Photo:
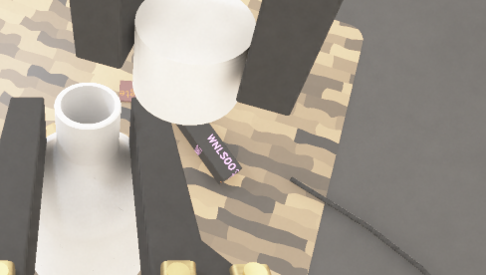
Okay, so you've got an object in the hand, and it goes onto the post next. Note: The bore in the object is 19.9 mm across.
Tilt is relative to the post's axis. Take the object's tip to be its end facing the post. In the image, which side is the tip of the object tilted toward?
Right

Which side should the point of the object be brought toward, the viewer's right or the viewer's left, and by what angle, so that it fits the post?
The viewer's left, 2°

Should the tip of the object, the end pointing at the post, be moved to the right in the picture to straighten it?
No

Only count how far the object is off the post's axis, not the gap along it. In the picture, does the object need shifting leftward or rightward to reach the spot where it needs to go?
It needs shifting leftward.

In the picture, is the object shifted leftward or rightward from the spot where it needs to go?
It's shifted rightward.

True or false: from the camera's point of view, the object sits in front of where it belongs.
True

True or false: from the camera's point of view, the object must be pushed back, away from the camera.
True

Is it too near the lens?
Yes

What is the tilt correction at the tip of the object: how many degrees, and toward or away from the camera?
5° toward the camera

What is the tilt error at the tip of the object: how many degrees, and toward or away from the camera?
5° away from the camera
